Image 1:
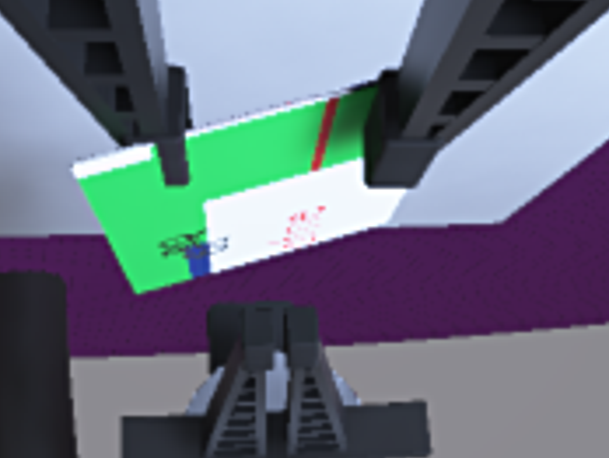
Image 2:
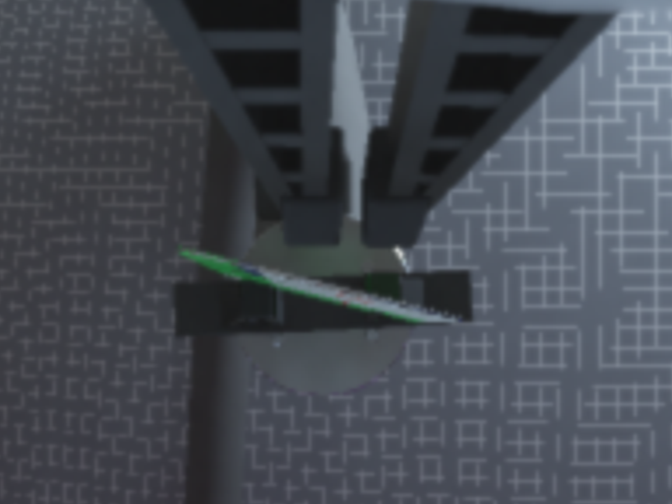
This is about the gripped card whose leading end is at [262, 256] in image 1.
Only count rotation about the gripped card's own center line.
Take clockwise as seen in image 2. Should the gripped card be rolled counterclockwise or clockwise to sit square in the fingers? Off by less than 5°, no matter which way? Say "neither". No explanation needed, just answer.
counterclockwise
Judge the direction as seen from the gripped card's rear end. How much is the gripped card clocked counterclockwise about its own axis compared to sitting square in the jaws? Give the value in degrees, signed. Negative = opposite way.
16.8
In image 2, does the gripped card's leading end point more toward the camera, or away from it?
toward
